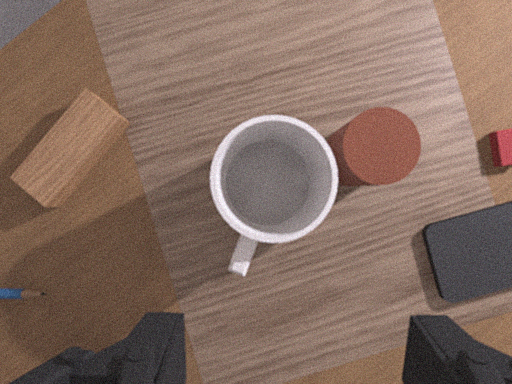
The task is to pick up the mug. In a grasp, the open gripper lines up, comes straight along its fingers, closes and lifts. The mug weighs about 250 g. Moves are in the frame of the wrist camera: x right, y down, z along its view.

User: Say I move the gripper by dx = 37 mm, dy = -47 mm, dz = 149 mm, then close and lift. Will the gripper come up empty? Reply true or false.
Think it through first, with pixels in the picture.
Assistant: Open fingertips: [279, 189] and [373, 190]
Their height above the table: 84 mm
Way in: clear.
The fingers overlap it by 18 mm from their tips.
Width at the pads: 9 mm
Once gripped, the pads press on it about 5° from head-on.
Weight: about 250 g
Center of mass: [267, 188]
The pads can hold that.
Answer: false
